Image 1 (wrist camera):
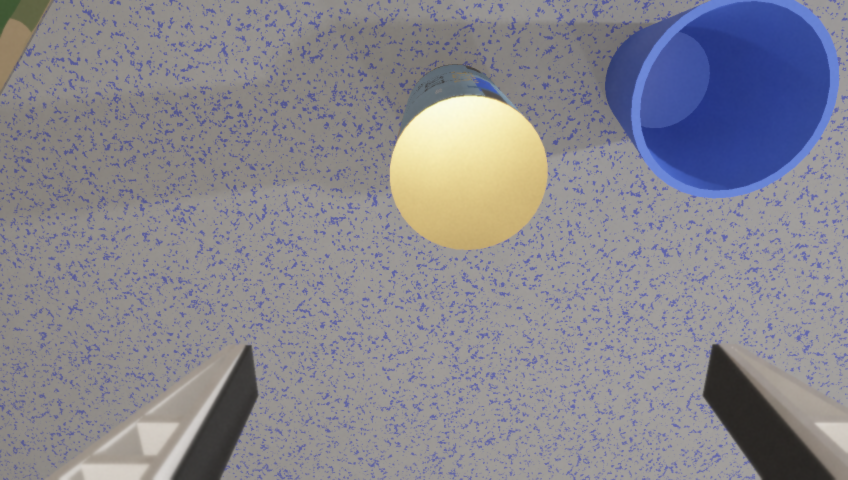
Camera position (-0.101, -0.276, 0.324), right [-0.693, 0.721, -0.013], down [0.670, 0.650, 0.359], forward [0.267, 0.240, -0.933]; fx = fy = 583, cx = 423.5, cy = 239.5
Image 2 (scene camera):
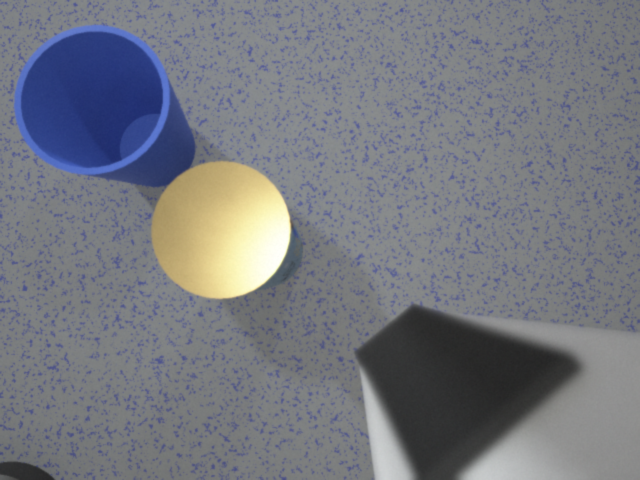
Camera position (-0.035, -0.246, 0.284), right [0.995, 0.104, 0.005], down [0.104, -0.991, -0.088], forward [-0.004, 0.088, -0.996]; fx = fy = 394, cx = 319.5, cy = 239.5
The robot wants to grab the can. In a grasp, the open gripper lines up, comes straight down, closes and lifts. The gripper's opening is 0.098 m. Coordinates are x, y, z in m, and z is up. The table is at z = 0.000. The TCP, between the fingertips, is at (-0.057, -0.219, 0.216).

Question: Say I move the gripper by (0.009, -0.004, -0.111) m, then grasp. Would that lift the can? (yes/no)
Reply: no

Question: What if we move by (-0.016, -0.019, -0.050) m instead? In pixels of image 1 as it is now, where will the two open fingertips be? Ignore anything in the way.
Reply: (285, 196) and (632, 194)

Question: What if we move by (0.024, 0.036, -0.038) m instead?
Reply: (336, 418) and (657, 418)
